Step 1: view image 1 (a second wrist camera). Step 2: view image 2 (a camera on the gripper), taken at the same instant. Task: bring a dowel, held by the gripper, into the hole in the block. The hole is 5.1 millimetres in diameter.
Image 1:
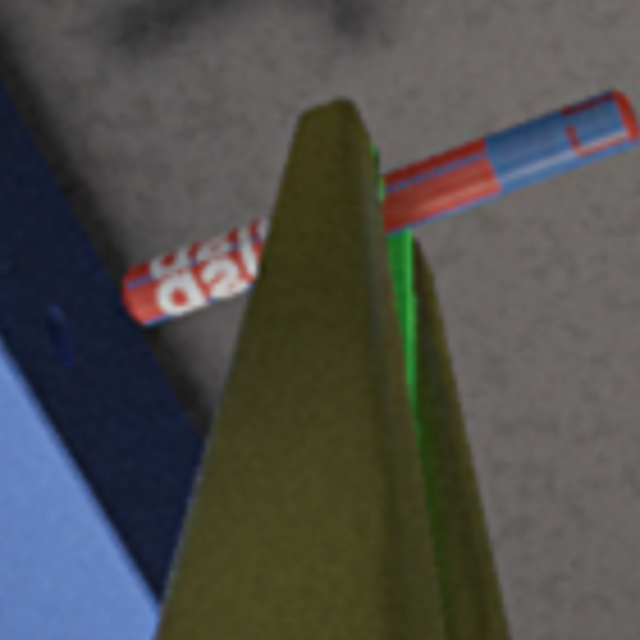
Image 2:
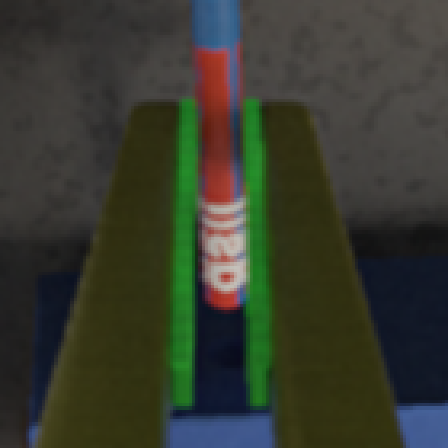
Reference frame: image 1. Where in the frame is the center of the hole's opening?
x=59, y=334

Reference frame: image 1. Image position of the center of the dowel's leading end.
x=132, y=298

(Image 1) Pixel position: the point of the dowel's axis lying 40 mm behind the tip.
x=600, y=126

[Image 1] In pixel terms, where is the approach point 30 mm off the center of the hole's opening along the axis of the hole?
x=409, y=212

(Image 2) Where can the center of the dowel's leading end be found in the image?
x=226, y=298

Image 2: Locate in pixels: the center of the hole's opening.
x=231, y=352

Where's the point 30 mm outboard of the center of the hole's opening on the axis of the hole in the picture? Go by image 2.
x=231, y=107

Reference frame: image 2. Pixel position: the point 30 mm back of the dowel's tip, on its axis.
x=216, y=51

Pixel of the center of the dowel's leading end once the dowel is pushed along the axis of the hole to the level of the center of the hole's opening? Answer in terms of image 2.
x=226, y=348

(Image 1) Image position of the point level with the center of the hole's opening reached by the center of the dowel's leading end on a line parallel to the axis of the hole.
x=58, y=324

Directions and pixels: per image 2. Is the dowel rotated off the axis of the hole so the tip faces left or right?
right

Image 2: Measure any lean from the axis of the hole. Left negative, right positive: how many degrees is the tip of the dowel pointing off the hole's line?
1.9°

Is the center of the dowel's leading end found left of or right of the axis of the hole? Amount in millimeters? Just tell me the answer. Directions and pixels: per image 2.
left, 0.5 mm

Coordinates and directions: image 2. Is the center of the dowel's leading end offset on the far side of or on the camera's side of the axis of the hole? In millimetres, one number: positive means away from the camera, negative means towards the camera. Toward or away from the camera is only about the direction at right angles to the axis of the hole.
0.7

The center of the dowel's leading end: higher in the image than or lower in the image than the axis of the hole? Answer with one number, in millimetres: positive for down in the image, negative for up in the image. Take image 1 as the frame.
-0.8

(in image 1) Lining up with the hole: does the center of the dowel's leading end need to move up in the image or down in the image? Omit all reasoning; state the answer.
down
